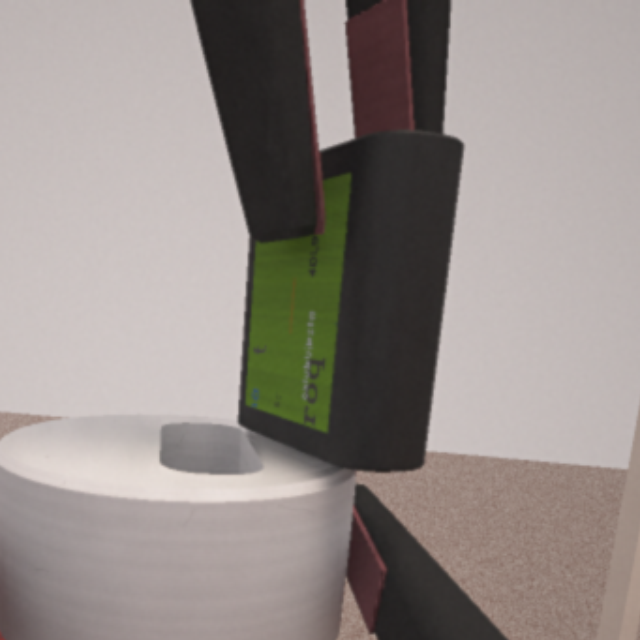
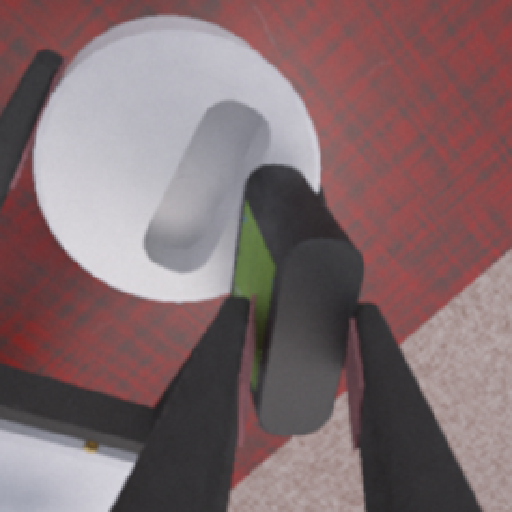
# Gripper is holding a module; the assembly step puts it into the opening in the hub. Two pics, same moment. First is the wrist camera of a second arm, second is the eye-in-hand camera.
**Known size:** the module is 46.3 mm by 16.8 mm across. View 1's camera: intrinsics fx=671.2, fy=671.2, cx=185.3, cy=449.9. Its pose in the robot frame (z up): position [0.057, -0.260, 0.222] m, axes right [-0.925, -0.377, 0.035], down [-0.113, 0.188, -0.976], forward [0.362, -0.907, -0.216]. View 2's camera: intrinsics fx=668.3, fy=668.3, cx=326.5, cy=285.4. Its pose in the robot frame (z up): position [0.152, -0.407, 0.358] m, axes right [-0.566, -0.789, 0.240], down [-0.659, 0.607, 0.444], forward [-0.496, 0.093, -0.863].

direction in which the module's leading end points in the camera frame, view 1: [-0.05, 0.98, 0.21]
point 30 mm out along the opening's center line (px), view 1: (214,287)
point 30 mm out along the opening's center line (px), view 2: (219,236)
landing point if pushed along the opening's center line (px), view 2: (265,244)
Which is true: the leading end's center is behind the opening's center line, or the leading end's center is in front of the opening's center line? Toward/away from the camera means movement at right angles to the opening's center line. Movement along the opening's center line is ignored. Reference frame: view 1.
in front
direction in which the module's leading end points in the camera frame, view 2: [-0.25, -0.45, 0.86]
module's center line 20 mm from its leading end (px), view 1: (328,334)
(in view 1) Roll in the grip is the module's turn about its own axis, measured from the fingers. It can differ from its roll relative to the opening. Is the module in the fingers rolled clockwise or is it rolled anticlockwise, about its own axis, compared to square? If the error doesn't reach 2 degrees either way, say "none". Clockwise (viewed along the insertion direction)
clockwise
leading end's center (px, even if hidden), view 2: (267,248)
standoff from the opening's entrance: 2.6 mm
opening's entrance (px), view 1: (206,444)
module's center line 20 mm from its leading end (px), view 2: (281,281)
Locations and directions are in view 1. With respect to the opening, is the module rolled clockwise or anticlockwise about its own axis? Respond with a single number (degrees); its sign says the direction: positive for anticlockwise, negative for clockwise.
+20
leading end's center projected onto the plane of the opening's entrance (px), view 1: (317,456)
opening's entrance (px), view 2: (206,191)
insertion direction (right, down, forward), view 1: [-0.05, 0.98, 0.21]
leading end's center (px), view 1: (319,442)
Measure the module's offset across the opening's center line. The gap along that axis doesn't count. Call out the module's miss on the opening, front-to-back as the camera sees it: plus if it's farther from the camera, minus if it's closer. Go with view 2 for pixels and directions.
+19.6 mm
